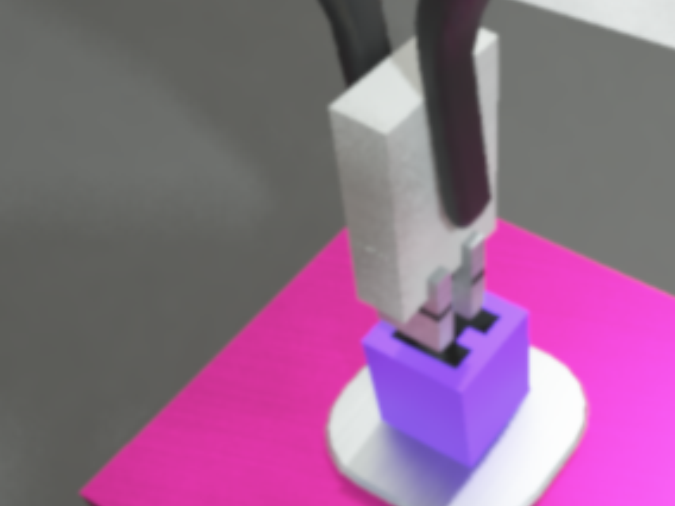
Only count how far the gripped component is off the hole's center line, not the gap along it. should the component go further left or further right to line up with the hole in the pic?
further right

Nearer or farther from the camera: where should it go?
farther

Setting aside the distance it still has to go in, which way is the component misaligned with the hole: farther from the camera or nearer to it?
Nearer

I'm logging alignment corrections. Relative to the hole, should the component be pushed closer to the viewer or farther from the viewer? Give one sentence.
It should be pushed farther from the viewer.

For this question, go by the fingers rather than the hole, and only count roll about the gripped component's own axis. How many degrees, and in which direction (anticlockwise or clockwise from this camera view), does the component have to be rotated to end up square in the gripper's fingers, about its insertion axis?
6°, clockwise

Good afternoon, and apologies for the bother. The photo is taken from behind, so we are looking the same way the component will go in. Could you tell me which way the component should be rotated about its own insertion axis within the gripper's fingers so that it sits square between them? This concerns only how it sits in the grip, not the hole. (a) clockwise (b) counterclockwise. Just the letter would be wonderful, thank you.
a

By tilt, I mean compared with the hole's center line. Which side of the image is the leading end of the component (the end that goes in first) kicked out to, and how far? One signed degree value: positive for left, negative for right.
3°

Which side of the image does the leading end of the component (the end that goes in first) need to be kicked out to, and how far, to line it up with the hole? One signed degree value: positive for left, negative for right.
-3°
